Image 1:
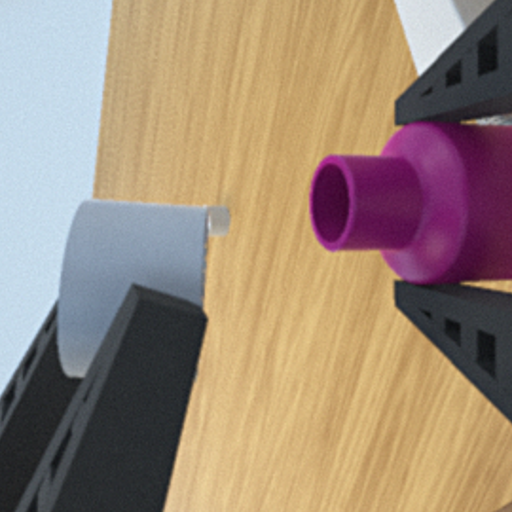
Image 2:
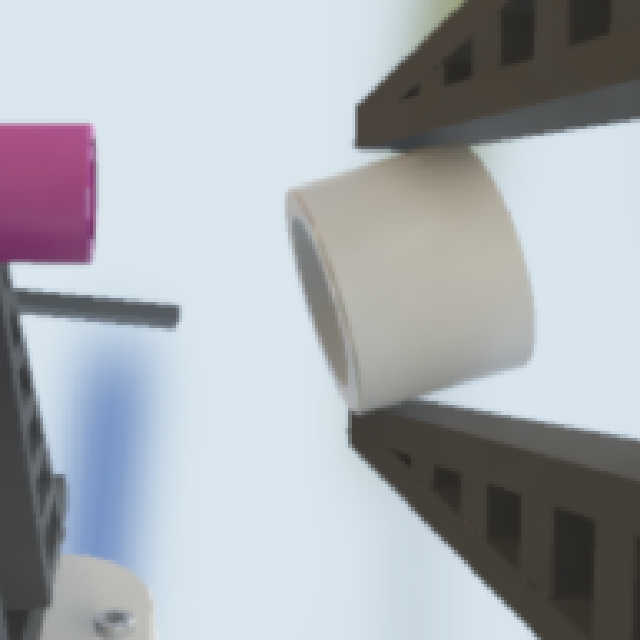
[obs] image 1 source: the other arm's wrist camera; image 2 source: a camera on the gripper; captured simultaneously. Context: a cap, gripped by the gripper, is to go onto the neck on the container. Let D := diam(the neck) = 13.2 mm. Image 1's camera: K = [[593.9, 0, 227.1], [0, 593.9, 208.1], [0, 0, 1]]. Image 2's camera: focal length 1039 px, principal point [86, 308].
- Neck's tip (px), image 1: [329, 202]
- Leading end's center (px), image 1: [203, 293]
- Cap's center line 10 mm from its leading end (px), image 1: [115, 288]
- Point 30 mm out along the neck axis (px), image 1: [103, 202]
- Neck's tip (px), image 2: [93, 194]
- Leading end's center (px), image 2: [319, 301]
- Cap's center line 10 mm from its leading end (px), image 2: [436, 267]
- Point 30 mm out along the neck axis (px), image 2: [423, 197]
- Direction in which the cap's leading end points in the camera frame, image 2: [-0.96, 0.28, 0.08]
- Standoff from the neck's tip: 19.6 mm
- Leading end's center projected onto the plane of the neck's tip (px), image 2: [85, 297]
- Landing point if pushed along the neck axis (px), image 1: [357, 286]
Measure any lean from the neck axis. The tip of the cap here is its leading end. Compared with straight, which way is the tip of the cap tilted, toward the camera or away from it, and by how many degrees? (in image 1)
Toward the camera, 17°
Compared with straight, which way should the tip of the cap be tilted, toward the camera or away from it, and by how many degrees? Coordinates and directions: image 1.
Away from the camera, 17°
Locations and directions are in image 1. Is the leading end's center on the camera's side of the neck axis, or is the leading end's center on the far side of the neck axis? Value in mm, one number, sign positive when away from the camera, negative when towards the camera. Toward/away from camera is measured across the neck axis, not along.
-6.6
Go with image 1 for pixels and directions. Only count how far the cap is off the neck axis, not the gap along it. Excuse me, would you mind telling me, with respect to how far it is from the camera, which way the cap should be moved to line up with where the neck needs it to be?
Farther from the camera
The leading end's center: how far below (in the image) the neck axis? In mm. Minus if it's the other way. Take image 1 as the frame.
10.8
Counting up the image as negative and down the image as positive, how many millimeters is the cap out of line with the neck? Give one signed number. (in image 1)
+10.8 mm
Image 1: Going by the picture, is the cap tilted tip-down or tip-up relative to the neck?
tip-down
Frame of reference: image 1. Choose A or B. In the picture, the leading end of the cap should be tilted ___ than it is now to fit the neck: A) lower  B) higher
B
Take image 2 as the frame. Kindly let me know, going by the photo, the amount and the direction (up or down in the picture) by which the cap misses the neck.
Down, 9.2 mm
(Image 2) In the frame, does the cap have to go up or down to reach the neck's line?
It has to go up in the frame.
